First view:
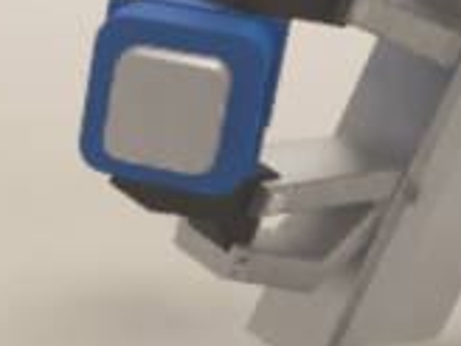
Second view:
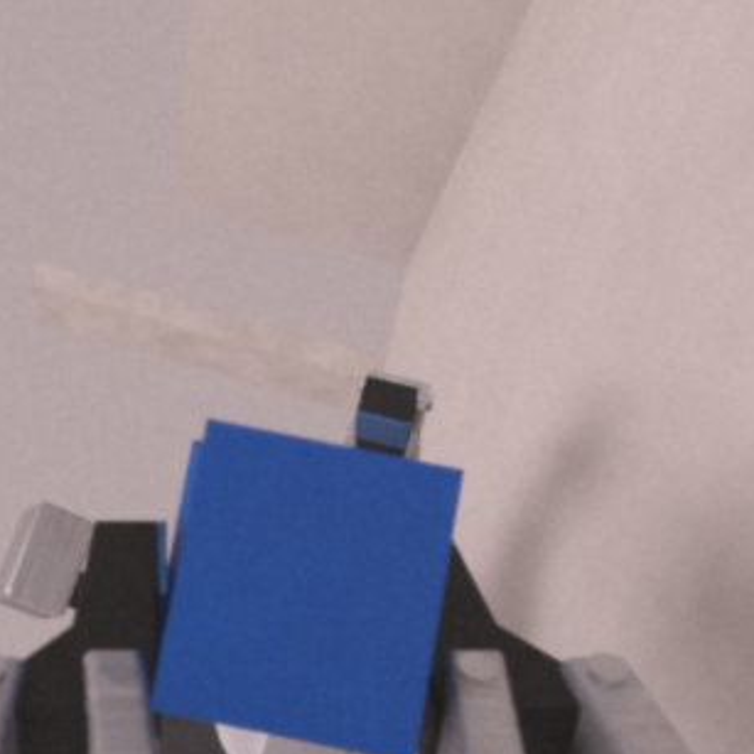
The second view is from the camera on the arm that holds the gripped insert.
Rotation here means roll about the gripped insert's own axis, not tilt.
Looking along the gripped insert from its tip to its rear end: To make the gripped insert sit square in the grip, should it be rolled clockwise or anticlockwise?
clockwise
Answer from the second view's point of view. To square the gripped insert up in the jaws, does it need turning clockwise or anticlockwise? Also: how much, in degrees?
anticlockwise, 11°
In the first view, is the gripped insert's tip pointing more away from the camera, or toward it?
toward
